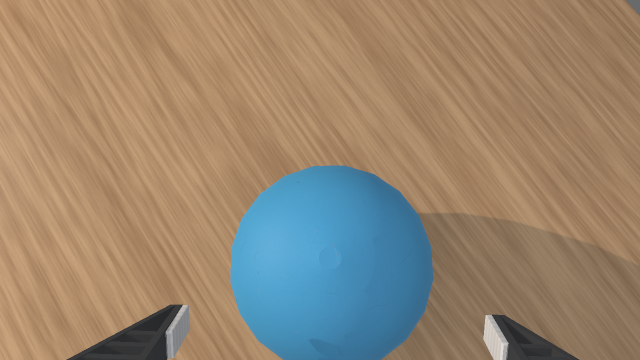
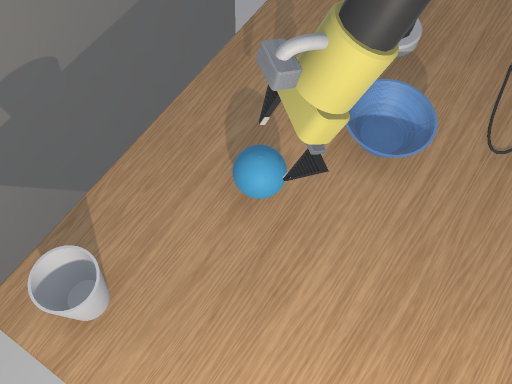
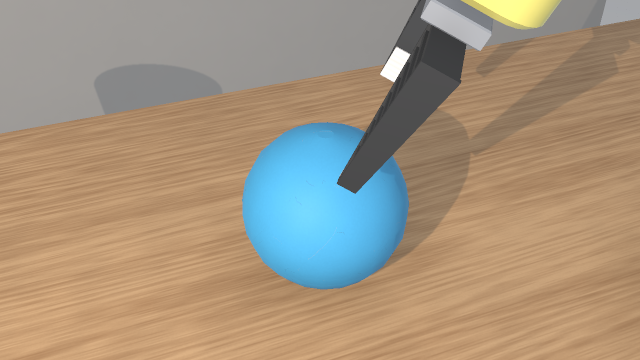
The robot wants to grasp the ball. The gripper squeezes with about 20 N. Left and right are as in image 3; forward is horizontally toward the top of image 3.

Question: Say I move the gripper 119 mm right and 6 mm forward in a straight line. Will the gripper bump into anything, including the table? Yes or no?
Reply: No
